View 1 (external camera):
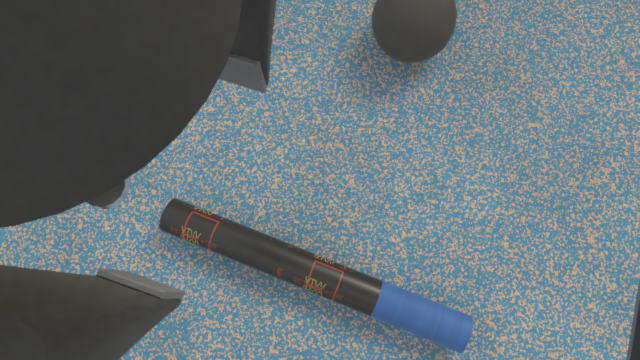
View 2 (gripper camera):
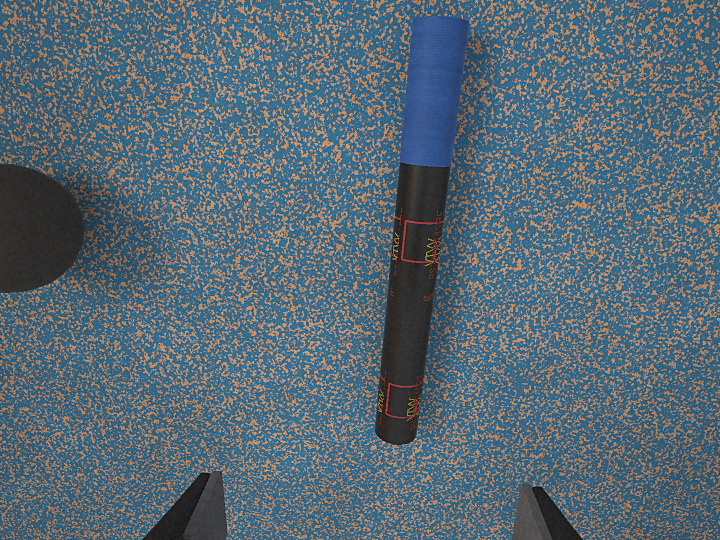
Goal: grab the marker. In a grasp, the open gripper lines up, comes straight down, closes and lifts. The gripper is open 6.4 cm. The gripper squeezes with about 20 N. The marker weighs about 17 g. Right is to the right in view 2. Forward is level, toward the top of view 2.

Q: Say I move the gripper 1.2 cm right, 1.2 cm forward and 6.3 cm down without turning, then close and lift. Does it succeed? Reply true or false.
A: false

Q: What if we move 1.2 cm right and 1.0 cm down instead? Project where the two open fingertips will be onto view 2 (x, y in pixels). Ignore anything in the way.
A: (287, 472) and (556, 484)

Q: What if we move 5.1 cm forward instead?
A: (201, 286) and (543, 296)

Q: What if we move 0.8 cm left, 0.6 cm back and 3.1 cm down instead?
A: (233, 435) and (456, 444)

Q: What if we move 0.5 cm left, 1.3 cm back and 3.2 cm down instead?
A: (245, 451) and (462, 459)
